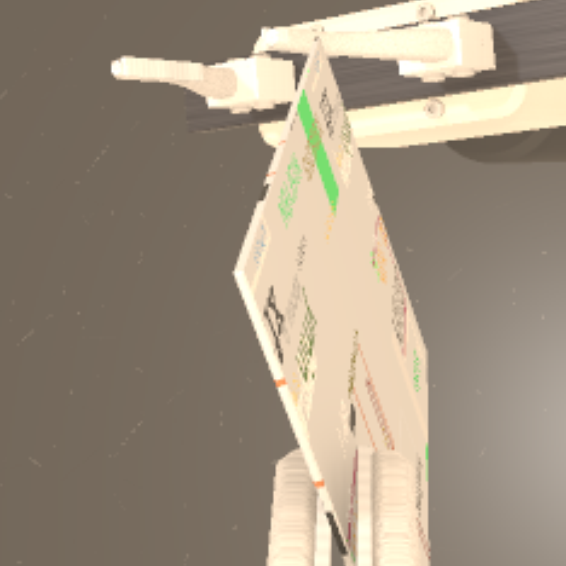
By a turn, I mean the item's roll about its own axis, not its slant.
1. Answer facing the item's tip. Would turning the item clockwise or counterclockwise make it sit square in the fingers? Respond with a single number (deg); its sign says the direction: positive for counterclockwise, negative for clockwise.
19

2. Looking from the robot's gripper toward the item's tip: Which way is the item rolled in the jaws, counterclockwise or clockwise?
Counterclockwise

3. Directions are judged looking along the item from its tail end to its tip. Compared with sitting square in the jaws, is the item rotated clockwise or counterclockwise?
Counterclockwise
